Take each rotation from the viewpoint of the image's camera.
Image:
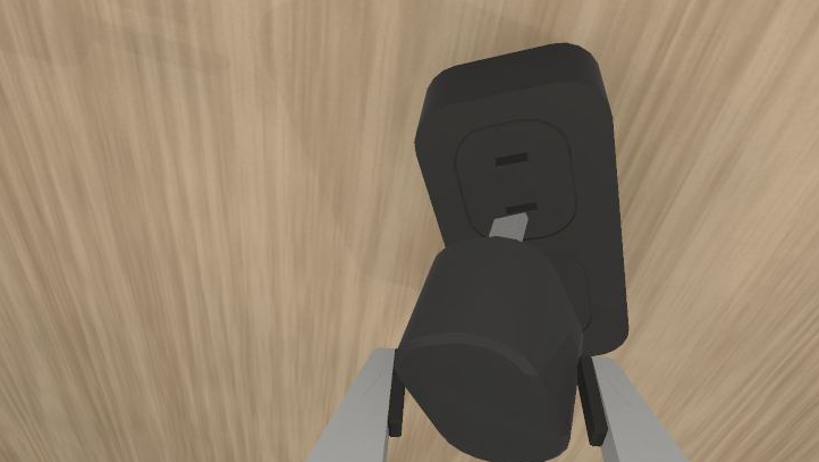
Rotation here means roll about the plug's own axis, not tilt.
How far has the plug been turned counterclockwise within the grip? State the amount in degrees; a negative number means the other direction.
+28

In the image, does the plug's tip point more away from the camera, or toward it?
Away
